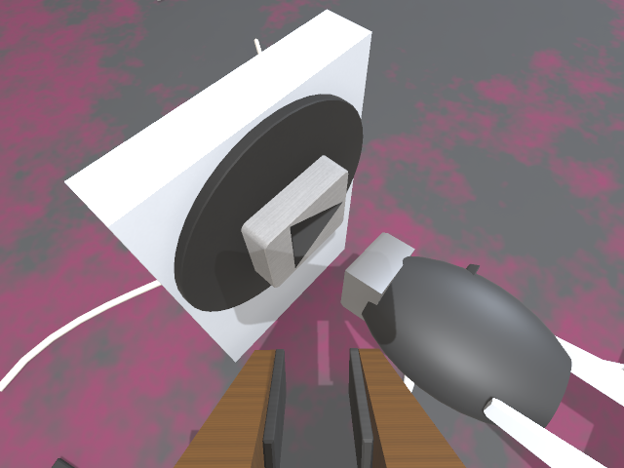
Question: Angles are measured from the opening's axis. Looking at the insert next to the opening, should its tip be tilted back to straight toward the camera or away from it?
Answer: Its tip should be tilted back away from the camera.
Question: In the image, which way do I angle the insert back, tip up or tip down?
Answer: Tip up
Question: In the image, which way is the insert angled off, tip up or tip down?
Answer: Tip down
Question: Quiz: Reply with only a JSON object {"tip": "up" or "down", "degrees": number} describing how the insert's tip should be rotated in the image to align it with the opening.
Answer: {"tip": "up", "degrees": 5.8}
